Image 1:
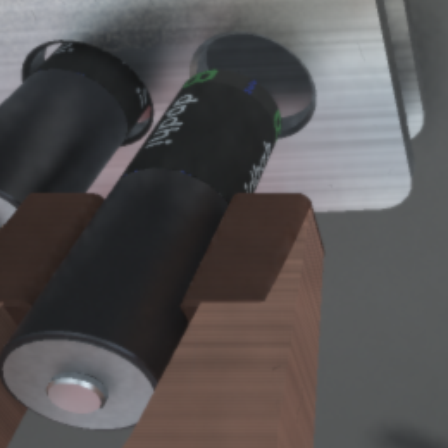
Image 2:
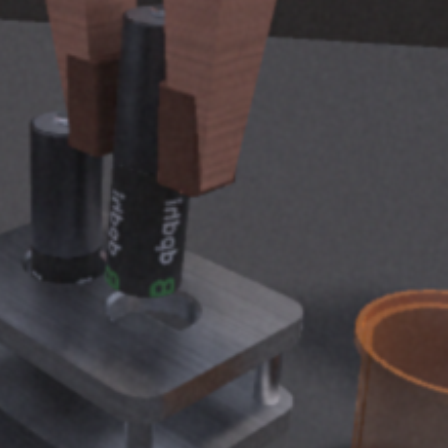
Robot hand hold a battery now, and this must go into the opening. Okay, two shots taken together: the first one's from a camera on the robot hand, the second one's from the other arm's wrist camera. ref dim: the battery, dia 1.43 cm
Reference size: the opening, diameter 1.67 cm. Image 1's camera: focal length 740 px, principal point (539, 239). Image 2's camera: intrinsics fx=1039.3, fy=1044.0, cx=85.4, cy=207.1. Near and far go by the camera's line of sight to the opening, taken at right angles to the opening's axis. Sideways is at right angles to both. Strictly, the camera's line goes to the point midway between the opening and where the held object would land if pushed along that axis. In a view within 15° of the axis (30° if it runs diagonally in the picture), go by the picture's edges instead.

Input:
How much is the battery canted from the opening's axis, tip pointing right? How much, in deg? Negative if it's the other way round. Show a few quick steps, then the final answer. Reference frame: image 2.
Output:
Tip at (143, 280)
30 mm back along its center line: (155, 128)
If it were straight, that would be at (149, 128)
The difference has a component of 6.4 px right
At about 5.73 px/mm, that's 6.4 / 5.73 = 1.1 mm
Its back end leans asin(1.1 / 30) = 2° that way, so its tip points left
So: -2
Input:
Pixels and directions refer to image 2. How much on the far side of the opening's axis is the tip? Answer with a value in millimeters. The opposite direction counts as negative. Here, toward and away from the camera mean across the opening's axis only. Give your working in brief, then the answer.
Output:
Image 2: tip at (143, 280), opening at (153, 308)
Image 1: tip at (231, 113), opening at (253, 88)
Let g be the gap along the axis, d the offset away from image 2's camera, and s the offset to the right in image 2
s ≈ -2.2 mm
In image 2 it looks 5.0 mm out along the axis: 0.87 g + 0.5 d = 5.0
In image 1 it looks -1.1 mm across the axis (right is positive): -0.99 d + 0.14 s = -1.1
Solving: g = 5.3 mm, d = 0.8 mm
So: 0.8
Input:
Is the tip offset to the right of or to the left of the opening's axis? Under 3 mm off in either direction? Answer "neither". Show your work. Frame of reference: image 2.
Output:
Tip at (143, 280), opening at (153, 308)
Gap along the axis ≈ 5.3 mm
Pushed straight in, it lands at (142, 305)
Its miss has a component of 11.8 px left
Scale that way ≈ 5.32 px/mm
Offset = 11.8 / 5.32 = 2.2 mm
So: neither
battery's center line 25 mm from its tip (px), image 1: (172, 220)
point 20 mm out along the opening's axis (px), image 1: (211, 167)
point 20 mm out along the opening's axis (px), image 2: (158, 211)
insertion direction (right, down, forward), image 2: [-0.01, 0.91, 0.41]
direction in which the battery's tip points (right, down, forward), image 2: [-0.05, 0.91, 0.41]
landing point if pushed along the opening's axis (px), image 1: (241, 94)
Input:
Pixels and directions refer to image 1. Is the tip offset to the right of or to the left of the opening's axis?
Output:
left
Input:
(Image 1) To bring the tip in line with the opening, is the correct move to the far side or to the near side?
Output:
near side
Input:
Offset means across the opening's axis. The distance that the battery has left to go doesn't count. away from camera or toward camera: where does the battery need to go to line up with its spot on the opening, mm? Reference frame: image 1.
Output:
toward camera, 2.1 mm
